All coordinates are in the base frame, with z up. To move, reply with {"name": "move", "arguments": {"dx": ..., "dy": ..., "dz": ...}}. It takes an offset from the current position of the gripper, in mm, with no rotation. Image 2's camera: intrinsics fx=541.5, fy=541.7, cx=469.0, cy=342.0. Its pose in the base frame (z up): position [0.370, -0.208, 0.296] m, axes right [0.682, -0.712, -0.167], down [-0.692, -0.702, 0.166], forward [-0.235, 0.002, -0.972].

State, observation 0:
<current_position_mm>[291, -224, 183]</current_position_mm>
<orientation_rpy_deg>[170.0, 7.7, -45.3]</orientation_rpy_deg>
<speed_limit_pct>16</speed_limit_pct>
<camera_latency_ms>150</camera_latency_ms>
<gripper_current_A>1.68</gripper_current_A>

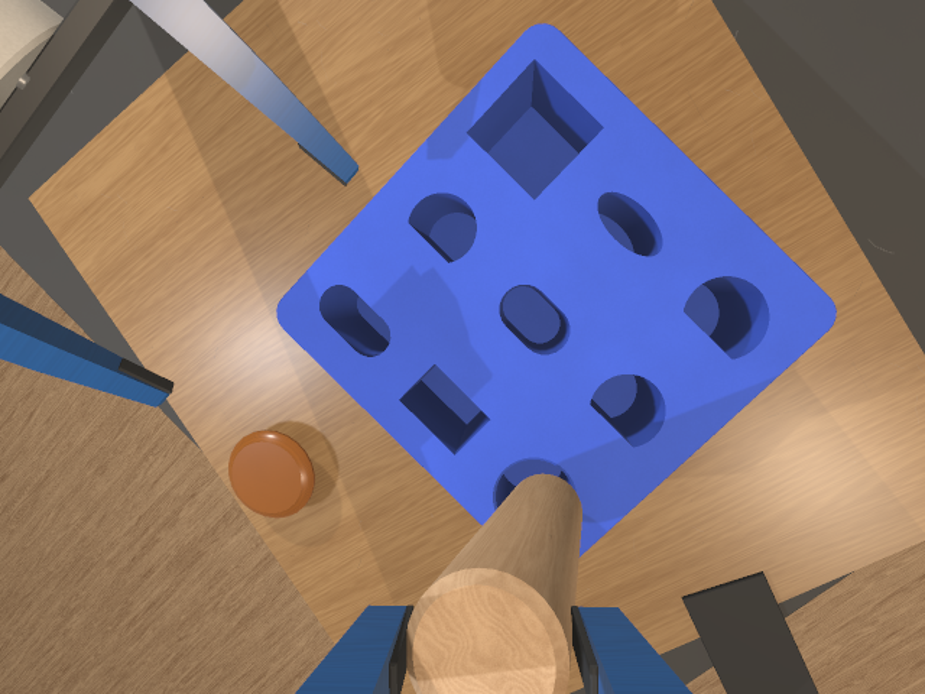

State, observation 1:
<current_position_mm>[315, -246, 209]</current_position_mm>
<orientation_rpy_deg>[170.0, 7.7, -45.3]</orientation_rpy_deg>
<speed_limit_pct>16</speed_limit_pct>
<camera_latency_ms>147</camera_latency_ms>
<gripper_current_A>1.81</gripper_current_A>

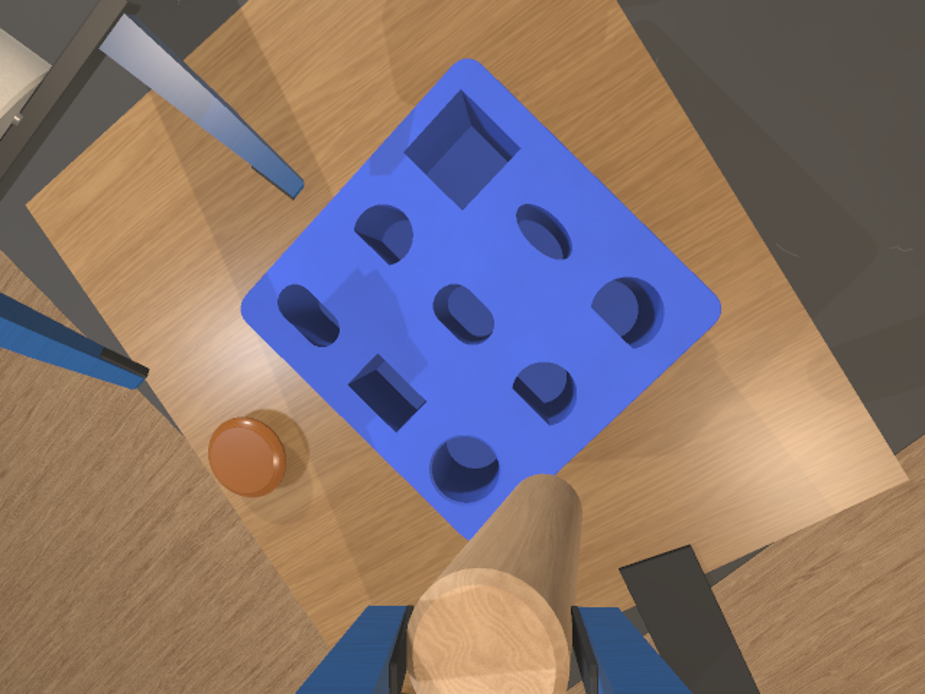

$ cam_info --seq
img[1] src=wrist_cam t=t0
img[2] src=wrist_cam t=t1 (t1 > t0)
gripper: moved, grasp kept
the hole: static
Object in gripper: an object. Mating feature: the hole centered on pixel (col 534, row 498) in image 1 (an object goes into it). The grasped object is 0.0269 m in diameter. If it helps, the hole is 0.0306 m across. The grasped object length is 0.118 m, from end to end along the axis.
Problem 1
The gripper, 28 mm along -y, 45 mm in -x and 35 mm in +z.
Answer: {"name": "move", "arguments": {"dx": -45, "dy": -28, "dz": 35}}
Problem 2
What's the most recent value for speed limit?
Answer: 16%
